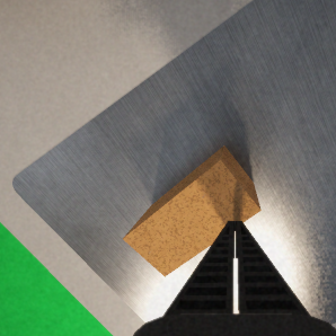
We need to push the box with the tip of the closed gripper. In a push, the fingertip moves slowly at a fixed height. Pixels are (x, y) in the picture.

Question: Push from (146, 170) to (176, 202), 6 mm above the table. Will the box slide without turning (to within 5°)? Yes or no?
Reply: No
